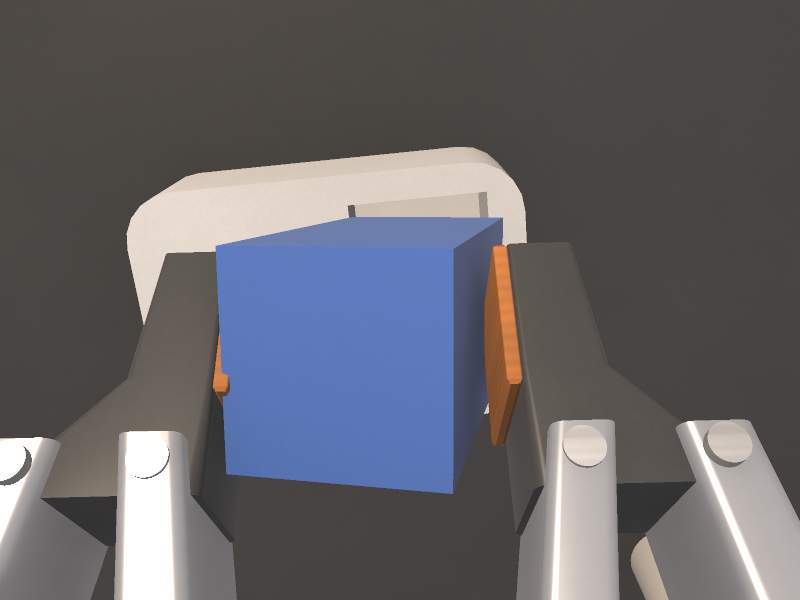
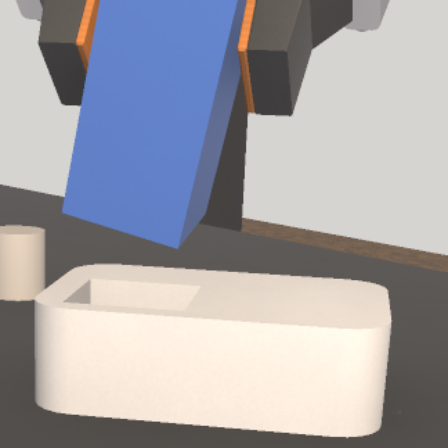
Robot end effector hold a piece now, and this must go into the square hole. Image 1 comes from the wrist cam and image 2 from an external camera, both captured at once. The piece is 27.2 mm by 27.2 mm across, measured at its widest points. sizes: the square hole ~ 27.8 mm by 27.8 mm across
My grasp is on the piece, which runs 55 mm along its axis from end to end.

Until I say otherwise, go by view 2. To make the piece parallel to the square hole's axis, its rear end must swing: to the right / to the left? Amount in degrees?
Left, 10°
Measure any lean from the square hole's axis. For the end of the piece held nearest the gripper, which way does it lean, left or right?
right
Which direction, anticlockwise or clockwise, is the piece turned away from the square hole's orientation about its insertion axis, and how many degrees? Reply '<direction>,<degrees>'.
clockwise,4
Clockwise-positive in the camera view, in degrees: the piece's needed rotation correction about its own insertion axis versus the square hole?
-4°
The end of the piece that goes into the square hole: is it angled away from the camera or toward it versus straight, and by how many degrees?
Away from the camera, 12°
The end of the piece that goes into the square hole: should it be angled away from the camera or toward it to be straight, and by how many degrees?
Toward the camera, 12°
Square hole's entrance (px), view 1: x=423, y=265
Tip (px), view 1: x=426, y=292
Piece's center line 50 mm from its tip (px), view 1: x=345, y=358
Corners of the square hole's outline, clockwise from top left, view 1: x=347, y=205, x=486, y=191, x=495, y=322, x=363, y=335
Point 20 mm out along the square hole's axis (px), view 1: x=427, y=296
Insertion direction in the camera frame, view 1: [0.00, -0.31, 0.95]
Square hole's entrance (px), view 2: x=134, y=293
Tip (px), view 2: x=136, y=213
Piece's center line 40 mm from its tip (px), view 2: x=174, y=36
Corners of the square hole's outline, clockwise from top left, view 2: x=62, y=302, x=90, y=278, x=201, y=286, x=184, y=310
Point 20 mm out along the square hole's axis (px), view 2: x=136, y=208
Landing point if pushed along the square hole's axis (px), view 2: x=134, y=294
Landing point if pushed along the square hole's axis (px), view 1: x=422, y=264
